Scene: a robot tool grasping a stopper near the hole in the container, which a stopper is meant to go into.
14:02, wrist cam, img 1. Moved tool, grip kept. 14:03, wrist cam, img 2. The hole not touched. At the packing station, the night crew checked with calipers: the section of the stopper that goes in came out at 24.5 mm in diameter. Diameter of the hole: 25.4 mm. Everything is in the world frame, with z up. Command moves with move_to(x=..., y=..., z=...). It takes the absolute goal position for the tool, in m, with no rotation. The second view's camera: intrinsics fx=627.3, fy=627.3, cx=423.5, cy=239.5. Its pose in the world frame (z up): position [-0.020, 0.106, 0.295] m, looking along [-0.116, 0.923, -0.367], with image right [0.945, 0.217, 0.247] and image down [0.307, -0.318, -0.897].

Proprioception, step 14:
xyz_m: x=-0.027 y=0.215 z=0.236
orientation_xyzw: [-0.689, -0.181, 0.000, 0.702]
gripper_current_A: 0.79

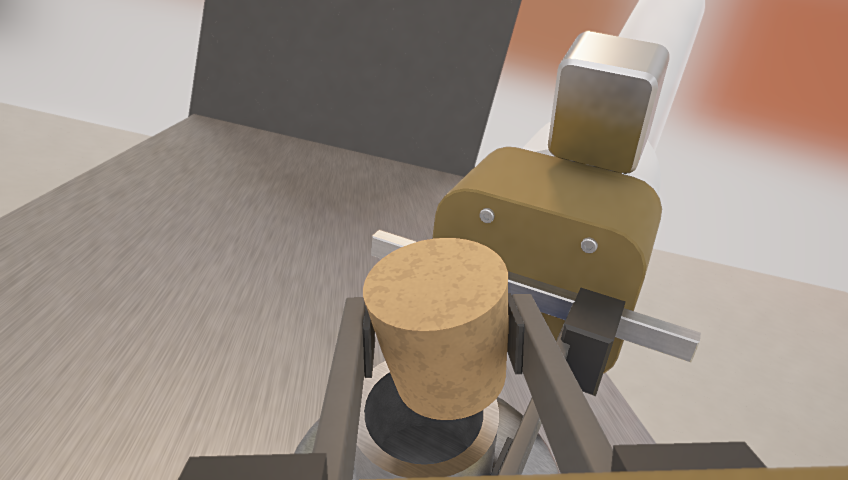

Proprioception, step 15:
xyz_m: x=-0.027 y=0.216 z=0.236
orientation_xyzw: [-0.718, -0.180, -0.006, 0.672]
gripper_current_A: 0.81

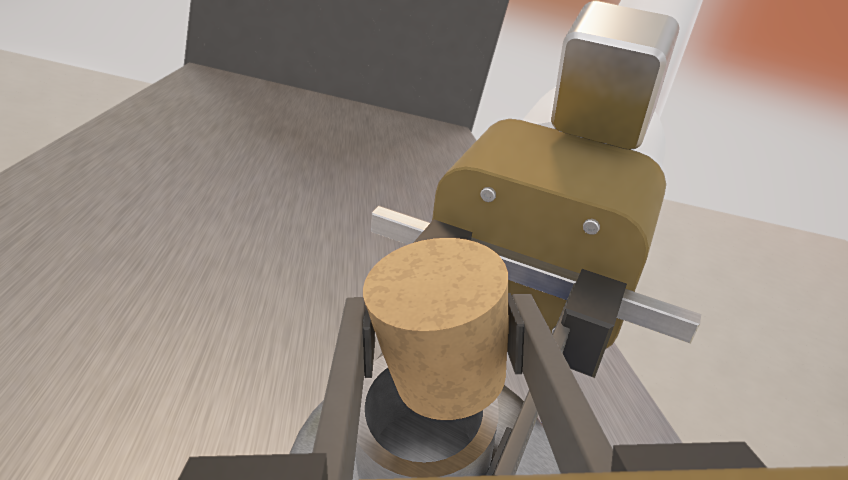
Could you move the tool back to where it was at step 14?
move_to(x=-0.027, y=0.215, z=0.236)
